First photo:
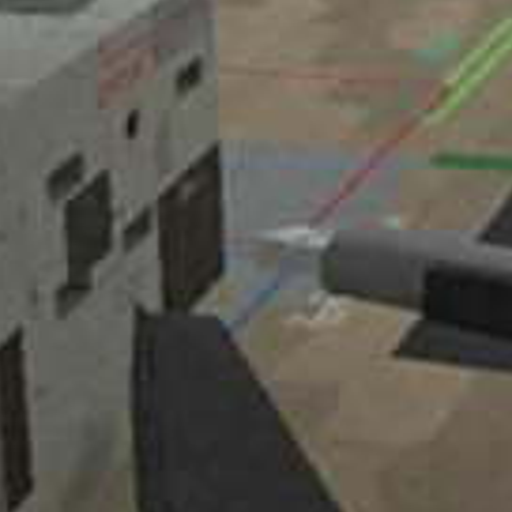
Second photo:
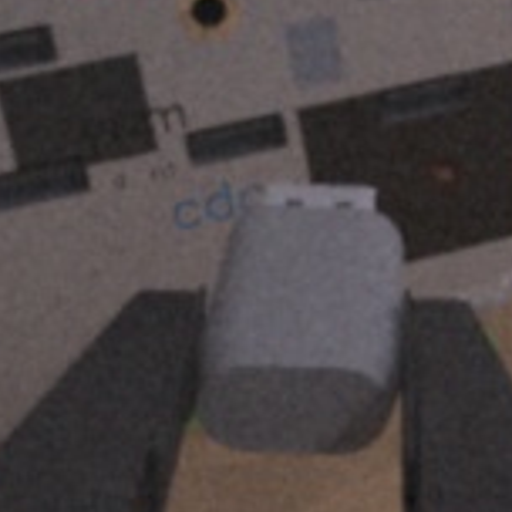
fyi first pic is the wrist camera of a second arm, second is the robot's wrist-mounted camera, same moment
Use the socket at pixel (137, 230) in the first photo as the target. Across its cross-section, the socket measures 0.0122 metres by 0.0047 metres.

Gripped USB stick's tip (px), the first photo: (276, 245)
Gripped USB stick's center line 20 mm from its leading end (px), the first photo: (395, 267)
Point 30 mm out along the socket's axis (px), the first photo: (330, 247)
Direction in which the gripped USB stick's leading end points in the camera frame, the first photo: [-0.87, -0.12, 0.48]
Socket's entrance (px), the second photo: (236, 139)
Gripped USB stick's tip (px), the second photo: (320, 203)
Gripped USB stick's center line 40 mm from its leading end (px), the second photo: (298, 373)
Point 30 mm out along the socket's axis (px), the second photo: (268, 223)
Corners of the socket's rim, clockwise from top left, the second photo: (182, 132), (282, 110), (289, 146), (190, 169)
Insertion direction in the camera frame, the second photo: [-0.30, -0.28, 0.91]
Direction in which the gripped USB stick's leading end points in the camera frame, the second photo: [-0.09, -0.33, 0.94]
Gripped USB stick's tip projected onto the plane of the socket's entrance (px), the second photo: (295, 151)
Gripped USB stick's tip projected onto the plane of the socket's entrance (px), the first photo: (155, 234)
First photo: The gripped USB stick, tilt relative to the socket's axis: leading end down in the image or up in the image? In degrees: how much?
Up, 5 degrees
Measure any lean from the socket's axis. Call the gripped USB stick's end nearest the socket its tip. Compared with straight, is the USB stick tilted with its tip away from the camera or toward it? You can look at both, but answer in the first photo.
It's tilted with its tip away from the camera.
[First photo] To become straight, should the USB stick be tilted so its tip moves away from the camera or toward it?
It should be tilted so its tip moves toward the camera.
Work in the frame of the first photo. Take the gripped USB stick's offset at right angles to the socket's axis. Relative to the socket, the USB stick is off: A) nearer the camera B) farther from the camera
B
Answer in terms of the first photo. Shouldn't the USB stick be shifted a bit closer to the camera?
Yes
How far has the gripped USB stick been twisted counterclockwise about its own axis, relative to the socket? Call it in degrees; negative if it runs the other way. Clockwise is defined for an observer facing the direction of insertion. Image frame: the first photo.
-12
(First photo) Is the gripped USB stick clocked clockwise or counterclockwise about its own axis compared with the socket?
Clockwise
